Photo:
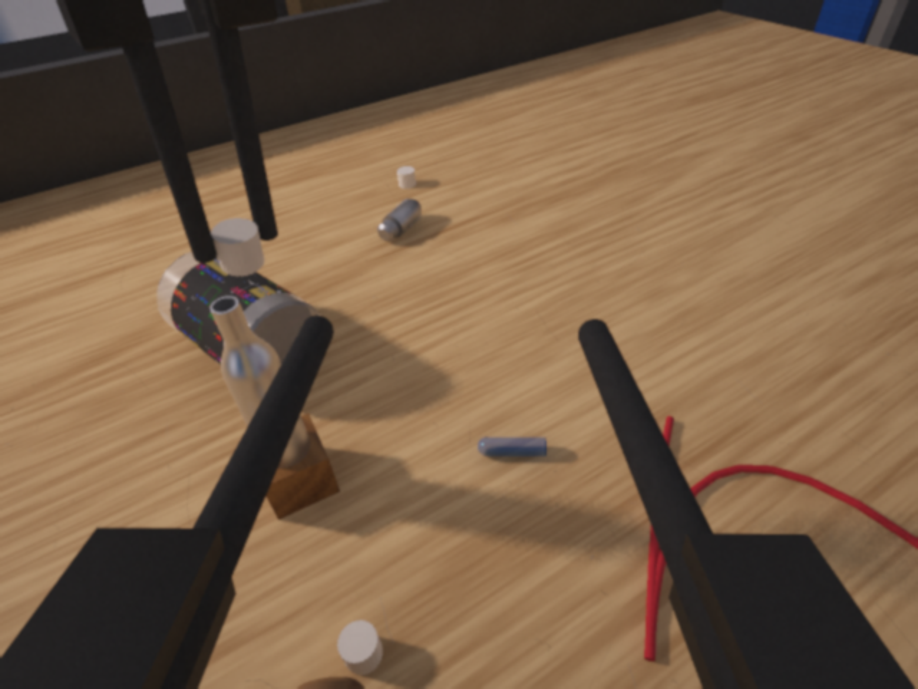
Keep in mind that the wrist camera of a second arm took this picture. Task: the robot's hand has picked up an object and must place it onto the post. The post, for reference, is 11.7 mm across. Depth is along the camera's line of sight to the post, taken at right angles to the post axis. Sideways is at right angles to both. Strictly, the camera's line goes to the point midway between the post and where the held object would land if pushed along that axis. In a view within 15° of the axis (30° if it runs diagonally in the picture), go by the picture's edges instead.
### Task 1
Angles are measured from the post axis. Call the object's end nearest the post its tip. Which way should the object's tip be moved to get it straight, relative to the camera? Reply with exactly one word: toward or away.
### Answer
toward
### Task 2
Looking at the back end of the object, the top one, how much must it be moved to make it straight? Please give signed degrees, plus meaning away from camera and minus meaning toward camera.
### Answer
+6°
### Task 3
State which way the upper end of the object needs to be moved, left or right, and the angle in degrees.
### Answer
Left, 4 degrees
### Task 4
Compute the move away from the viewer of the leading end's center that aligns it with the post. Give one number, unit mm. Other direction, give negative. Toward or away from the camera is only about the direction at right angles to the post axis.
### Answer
-5.5
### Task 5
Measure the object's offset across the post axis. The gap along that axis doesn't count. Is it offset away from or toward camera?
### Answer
Away
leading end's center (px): (242, 262)
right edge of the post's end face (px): (238, 300)
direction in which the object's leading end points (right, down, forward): [-0.07, 0.69, 0.72]
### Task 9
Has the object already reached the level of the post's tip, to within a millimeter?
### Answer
no
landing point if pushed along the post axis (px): (252, 287)
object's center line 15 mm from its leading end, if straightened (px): (230, 231)
